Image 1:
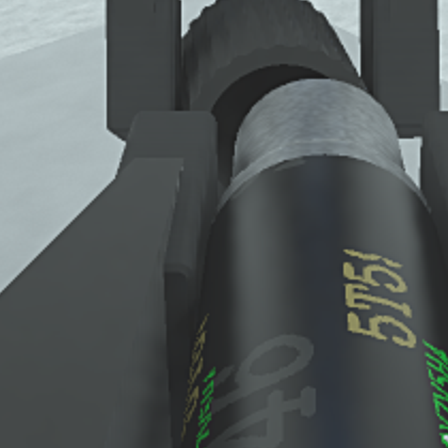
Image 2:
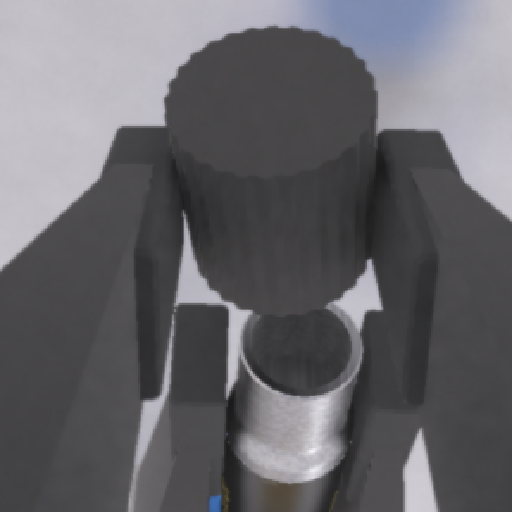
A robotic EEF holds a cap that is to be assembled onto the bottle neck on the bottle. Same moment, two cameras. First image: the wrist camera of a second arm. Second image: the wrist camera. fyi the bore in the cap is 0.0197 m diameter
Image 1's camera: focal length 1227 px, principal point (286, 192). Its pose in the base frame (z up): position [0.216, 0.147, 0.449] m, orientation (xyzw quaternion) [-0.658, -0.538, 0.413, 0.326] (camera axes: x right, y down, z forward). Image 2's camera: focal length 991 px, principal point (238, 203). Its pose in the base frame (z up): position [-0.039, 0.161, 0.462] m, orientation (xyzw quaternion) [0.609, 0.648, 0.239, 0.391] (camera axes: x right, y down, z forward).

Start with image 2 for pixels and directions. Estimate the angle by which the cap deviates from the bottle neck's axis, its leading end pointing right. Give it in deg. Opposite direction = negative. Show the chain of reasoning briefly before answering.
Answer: Leading end at (282, 240)
20 mm back along its center line: (273, 143)
If it were straight, that would be at (293, 143)
The difference has a component of 19.9 px left
At about 8.17 px/mm, that's 19.9 / 8.17 = 2.4 mm
Its tail end leans asin(2.4 / 20) = 7° that way, so its leading end points right
=> 7
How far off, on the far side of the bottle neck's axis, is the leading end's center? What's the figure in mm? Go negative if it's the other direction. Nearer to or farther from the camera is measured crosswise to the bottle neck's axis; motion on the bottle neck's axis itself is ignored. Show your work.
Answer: Image 2: leading end at (282, 240), bottle neck at (301, 343)
Image 1: leading end at (281, 138), bottle neck at (317, 155)
Let g be the gap along the axis, d the offset away from image 2's camera, and s the offset to the right in image 2
s ≈ -4.6 mm
In image 2 it looks 13.5 mm out along the axis: 0.52 g + 0.86 d + 0.03 s = 13.5
In image 1 it looks 2.5 mm out along the axis: 0.39 g - 0.92 d + 0.06 s = 2.5
Solving: g = 18.4 mm, d = 4.8 mm
=> 4.8
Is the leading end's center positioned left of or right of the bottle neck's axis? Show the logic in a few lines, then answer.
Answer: Leading end at (282, 240), bottle neck at (301, 343)
Gap along the axis ≈ 18.4 mm
Pushed straight on, it lands at (274, 312)
Its miss has a component of 30.9 px left
Scale that way ≈ 6.64 px/mm
Offset = 30.9 / 6.64 = 4.7 mm
=> Left
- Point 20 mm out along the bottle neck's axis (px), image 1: (313, 94)
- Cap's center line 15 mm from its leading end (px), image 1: (269, 98)
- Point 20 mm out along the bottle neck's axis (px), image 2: (313, 266)
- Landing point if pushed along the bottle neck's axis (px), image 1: (281, 198)
